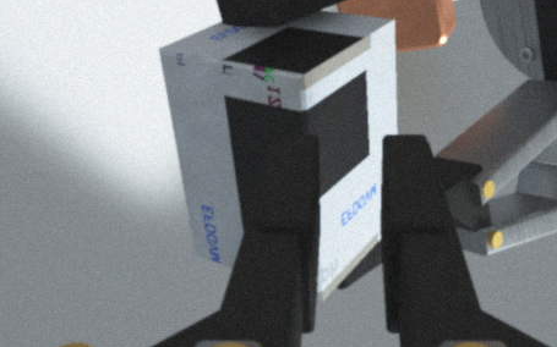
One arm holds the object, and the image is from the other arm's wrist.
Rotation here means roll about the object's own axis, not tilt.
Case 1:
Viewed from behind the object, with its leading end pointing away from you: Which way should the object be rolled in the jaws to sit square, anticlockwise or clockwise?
clockwise
